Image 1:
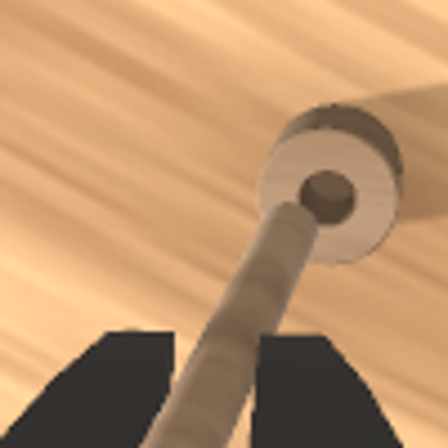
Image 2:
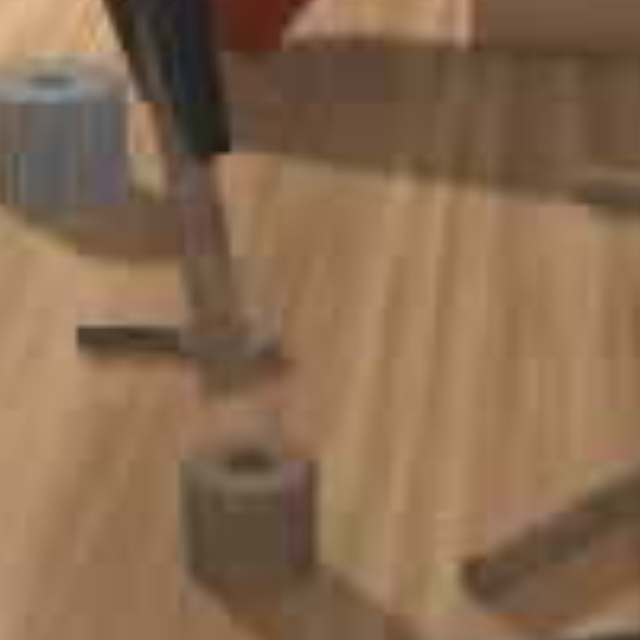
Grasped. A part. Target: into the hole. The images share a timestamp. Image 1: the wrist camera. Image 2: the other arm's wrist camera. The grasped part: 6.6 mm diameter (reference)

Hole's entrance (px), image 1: (327, 198)
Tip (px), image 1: (290, 228)
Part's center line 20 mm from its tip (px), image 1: (255, 299)
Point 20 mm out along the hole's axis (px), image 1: (313, 246)
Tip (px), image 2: (227, 386)
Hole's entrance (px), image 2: (247, 462)
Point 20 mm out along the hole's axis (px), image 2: (243, 318)
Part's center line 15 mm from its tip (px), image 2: (208, 275)
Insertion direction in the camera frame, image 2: [-0.01, 0.81, 0.59]
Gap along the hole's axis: 9.3 mm
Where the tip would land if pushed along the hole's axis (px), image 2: (230, 451)
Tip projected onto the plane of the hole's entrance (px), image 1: (297, 206)
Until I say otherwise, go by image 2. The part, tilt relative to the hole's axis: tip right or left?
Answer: Right
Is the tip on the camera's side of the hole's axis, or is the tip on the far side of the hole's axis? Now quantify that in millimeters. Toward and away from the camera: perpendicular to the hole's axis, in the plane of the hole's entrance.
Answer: 3.1 mm to the far side
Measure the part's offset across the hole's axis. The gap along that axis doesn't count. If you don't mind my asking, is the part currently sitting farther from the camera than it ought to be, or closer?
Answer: farther
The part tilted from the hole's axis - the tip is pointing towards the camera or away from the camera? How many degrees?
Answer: 2° towards
